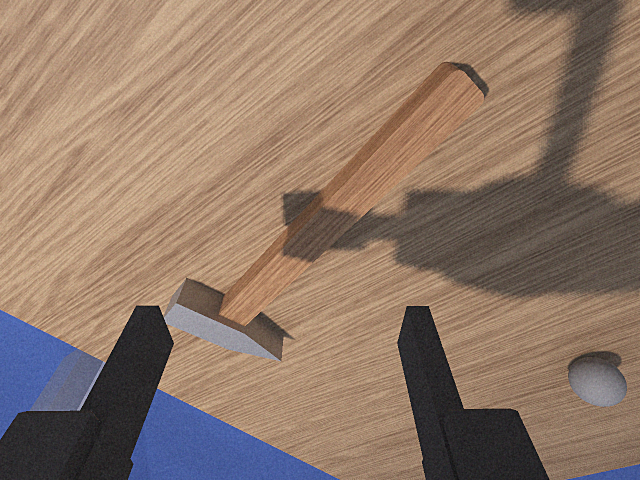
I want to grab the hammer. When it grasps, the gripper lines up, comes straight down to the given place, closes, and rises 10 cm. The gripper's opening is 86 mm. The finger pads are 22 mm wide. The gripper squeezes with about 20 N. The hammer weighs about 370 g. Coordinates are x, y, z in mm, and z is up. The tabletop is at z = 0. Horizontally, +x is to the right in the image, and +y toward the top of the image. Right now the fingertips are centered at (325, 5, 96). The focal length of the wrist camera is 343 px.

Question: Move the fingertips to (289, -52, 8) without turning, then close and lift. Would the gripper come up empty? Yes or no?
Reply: No

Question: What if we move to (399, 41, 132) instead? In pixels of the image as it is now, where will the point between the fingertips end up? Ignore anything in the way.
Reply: (592, 350)

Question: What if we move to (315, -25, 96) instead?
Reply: (265, 371)

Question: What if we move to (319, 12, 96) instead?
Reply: (265, 312)

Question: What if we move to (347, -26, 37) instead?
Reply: (335, 275)

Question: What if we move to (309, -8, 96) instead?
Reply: (245, 346)

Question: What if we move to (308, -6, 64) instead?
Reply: (255, 284)

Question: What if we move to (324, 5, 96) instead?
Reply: (281, 324)
